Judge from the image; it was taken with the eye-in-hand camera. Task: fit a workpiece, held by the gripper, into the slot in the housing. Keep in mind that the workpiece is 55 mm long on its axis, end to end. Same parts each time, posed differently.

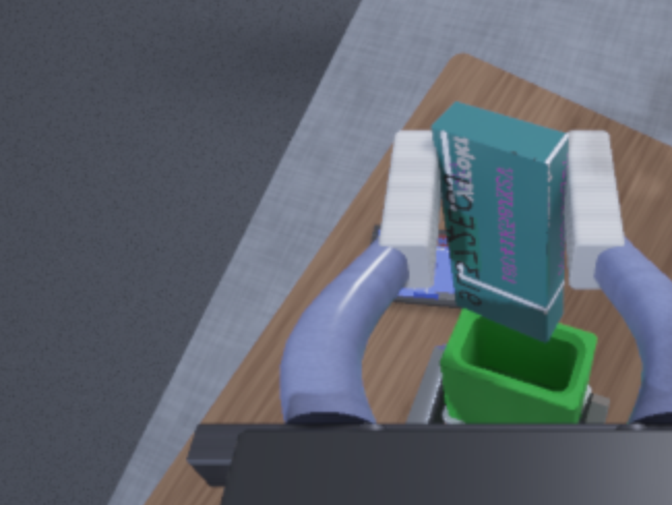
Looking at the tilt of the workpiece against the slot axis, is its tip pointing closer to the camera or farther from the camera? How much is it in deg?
Closer, 6°

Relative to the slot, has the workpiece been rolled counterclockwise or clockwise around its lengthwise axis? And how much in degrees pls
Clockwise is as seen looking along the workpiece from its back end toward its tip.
Clockwise, 9°

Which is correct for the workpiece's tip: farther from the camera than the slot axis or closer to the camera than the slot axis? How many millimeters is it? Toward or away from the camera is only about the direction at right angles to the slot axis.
Closer, 2.0 mm

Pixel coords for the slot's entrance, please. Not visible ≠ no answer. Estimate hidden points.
[519, 349]

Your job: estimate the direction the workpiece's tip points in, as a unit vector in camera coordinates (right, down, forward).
[0.04, 0.73, 0.68]

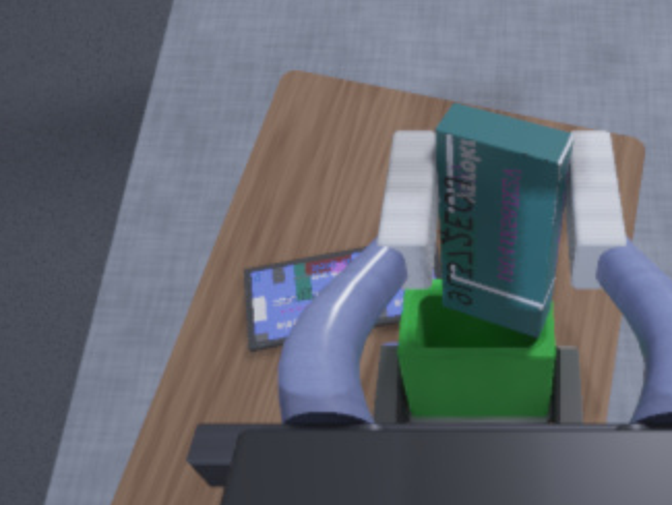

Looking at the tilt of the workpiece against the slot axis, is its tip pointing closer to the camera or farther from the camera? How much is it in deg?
Closer, 4°

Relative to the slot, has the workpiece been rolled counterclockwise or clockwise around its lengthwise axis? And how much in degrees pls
Clockwise, 21°

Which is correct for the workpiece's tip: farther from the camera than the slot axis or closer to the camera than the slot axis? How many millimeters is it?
Closer, 1.3 mm

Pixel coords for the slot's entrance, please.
[477, 316]

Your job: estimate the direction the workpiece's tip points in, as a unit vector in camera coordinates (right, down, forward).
[-0.03, 0.72, 0.70]

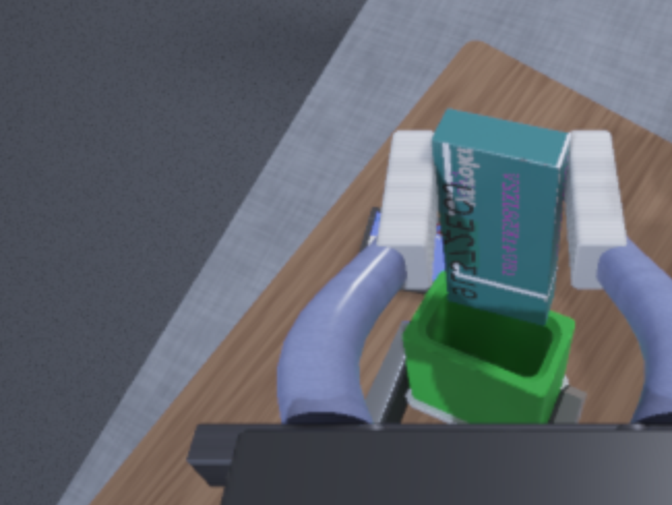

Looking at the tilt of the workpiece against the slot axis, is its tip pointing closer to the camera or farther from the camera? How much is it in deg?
Closer, 1°

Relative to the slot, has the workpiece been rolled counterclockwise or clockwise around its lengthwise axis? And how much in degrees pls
Counterclockwise, 7°

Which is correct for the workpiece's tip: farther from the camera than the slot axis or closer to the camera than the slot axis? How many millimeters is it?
Farther, 5.1 mm

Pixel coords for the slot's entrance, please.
[489, 328]

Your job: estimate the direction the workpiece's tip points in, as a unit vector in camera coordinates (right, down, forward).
[0.00, 0.67, 0.75]

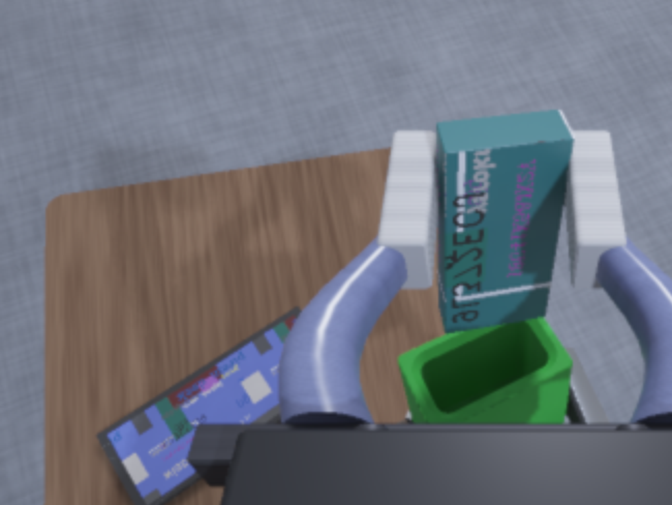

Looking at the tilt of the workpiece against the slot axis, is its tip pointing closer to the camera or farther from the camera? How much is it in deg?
Closer, 5°

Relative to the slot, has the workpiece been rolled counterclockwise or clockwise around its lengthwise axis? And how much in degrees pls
Clockwise, 14°

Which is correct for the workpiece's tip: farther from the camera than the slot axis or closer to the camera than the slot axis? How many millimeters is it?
Farther, 7.2 mm

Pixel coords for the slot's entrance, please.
[485, 360]

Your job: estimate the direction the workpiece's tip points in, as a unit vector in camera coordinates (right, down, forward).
[-0.06, 0.73, 0.68]

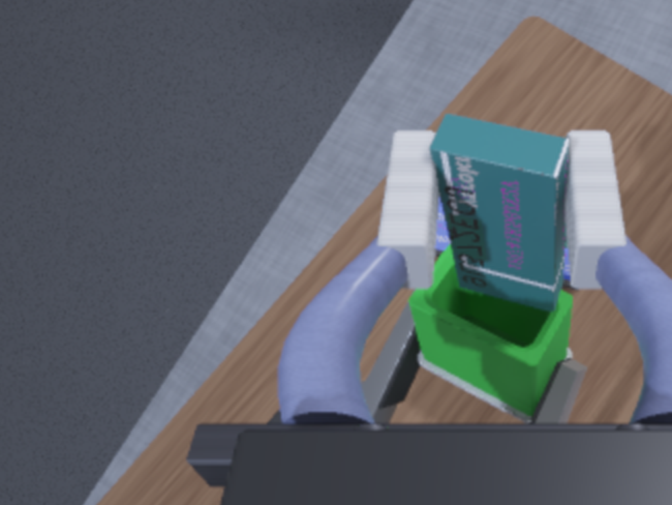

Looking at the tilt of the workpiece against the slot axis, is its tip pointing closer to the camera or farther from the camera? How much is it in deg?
Farther, 3°

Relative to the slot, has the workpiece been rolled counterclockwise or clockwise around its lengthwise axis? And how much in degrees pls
Counterclockwise, 11°

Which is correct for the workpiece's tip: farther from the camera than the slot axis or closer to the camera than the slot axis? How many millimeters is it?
Closer, 1.2 mm

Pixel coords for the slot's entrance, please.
[490, 299]

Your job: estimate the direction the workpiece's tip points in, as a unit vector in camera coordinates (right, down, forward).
[0.05, 0.59, 0.81]

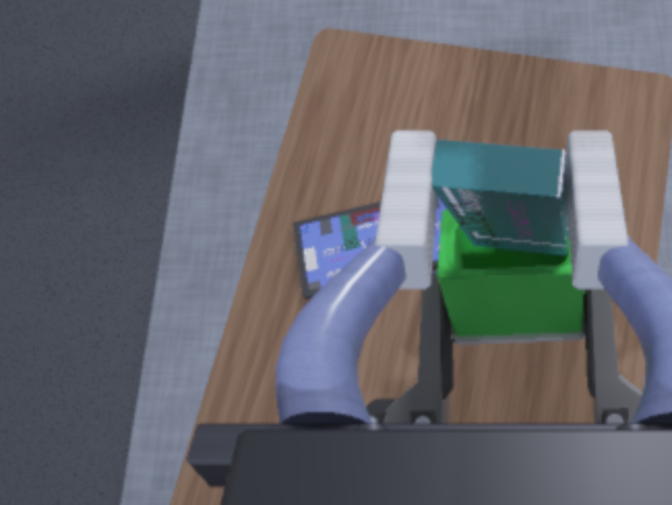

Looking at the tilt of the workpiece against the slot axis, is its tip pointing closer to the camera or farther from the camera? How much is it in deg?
Farther, 21°

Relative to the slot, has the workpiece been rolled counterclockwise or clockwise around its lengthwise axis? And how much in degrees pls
Clockwise, 10°

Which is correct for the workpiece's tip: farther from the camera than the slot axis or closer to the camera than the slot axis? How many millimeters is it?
Closer, 0.8 mm

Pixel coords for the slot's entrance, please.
[509, 239]

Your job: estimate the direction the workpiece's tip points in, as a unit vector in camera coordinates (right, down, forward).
[0.11, 0.28, 0.95]

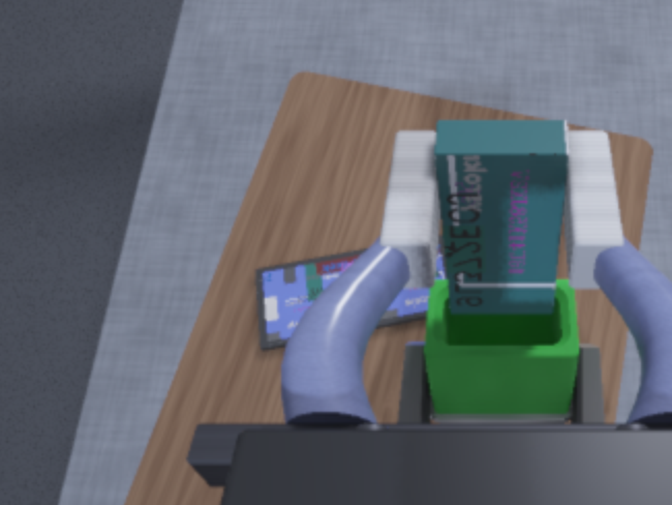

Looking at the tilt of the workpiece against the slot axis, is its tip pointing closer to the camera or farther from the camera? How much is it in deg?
0°

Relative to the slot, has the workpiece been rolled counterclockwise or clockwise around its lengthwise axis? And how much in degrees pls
0°

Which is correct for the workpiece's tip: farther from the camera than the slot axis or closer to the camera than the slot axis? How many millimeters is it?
0.0 mm

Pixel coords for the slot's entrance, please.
[501, 315]

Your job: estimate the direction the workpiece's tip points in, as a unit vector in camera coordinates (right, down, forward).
[0.00, 0.67, 0.75]

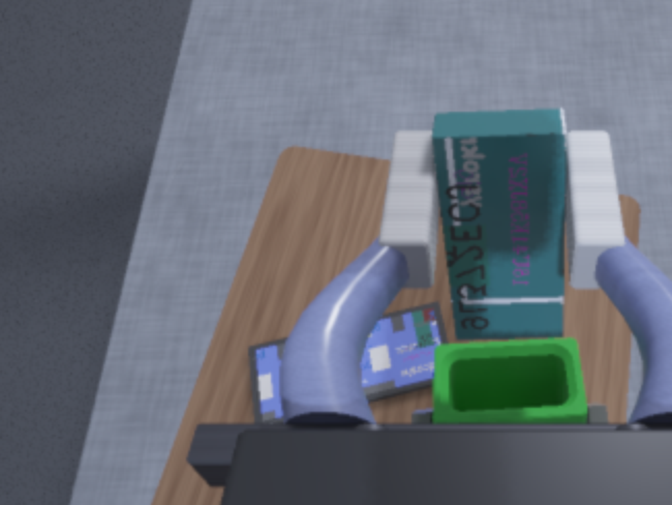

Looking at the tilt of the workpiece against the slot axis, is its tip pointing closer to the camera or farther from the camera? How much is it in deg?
Closer, 7°

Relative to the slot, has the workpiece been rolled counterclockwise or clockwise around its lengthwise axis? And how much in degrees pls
Clockwise, 3°

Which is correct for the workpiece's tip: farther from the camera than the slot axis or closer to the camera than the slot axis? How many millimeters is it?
Farther, 0.5 mm

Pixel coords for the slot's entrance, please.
[508, 377]

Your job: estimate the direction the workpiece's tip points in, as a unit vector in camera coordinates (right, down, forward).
[0.04, 0.81, 0.59]
